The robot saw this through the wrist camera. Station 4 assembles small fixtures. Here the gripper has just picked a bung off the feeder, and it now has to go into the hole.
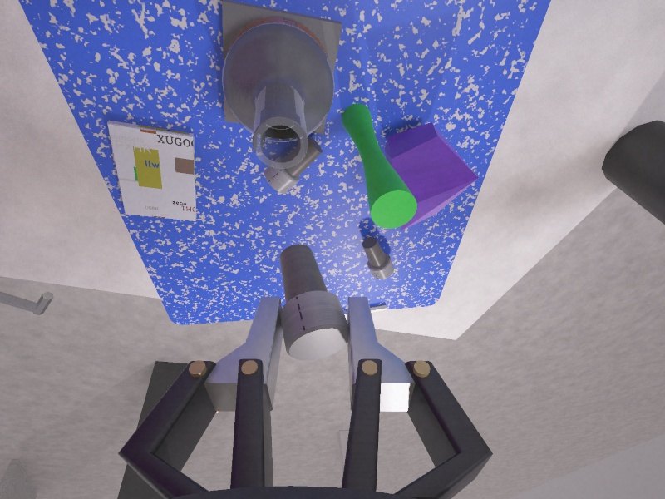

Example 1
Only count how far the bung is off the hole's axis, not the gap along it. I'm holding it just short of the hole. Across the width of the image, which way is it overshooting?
To the right.
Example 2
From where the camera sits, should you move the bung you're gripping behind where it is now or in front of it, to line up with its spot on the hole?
In front
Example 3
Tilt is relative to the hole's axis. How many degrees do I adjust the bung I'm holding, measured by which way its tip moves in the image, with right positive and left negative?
9°
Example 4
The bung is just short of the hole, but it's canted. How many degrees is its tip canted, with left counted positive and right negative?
+9°
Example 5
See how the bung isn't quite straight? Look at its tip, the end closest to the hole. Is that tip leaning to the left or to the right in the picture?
Left
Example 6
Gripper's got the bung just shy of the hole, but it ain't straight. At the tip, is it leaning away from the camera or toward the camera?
Toward
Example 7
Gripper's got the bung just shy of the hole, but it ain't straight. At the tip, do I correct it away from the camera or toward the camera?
Away
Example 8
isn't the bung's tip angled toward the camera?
yes
